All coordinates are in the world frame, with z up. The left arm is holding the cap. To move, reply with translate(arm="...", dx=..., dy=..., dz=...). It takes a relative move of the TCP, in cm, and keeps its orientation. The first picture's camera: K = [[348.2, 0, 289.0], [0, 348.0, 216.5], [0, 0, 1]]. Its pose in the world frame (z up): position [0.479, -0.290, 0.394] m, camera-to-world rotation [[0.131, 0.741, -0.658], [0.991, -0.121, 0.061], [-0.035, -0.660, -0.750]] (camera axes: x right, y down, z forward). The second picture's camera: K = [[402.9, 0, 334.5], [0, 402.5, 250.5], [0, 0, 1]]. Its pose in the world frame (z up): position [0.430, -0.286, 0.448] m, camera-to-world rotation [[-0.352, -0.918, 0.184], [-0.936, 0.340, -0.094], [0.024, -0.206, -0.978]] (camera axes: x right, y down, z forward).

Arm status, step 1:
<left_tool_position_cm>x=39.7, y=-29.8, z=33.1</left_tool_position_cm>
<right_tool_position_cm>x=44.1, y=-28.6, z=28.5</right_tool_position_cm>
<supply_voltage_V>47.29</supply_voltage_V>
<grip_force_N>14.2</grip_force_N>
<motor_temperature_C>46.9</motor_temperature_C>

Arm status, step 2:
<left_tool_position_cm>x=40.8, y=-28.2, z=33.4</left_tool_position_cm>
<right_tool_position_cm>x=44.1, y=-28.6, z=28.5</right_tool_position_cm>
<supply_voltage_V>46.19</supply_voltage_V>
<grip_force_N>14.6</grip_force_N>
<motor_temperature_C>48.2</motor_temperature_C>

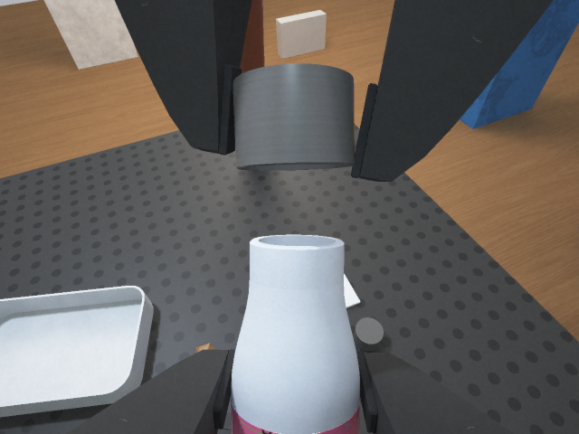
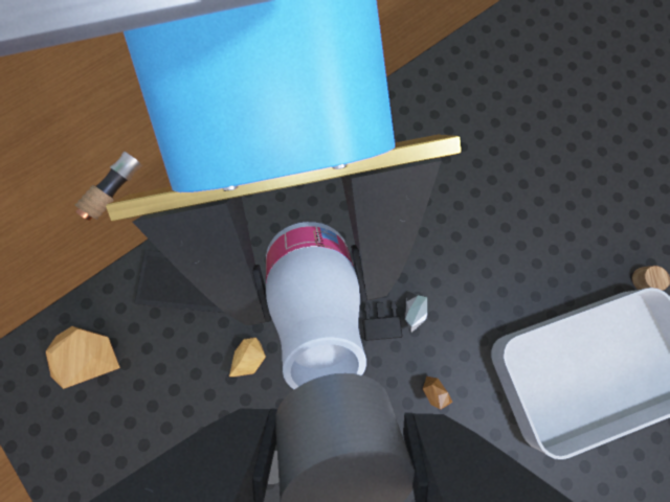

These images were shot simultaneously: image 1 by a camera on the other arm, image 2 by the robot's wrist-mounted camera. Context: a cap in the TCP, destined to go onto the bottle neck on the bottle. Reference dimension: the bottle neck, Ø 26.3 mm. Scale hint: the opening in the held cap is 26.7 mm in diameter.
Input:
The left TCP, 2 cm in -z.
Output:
translate(arm="left", dx=0.0, dy=0.0, dz=-2.0)
